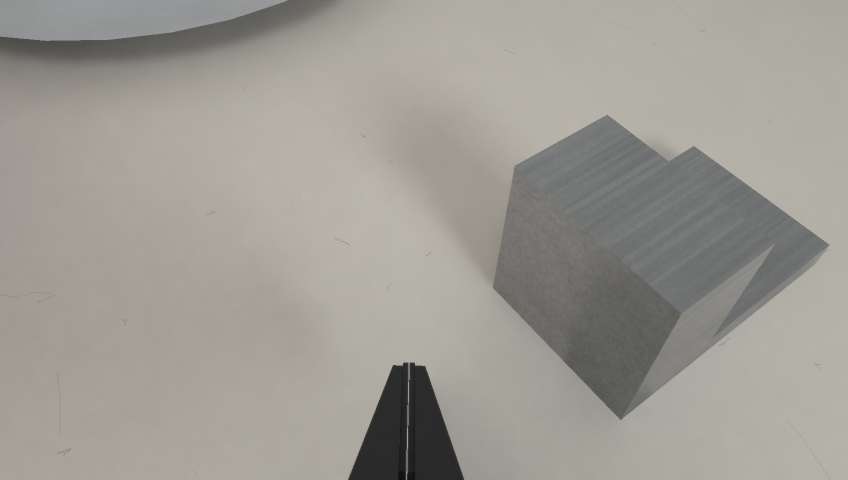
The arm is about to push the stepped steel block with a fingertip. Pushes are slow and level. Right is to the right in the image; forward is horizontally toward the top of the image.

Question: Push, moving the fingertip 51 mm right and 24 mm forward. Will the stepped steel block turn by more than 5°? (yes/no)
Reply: yes

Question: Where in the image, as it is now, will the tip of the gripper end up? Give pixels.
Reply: [627, 303]

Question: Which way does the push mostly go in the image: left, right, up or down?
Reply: right

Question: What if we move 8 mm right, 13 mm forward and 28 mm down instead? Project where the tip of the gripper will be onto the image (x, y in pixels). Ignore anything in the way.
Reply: [437, 401]
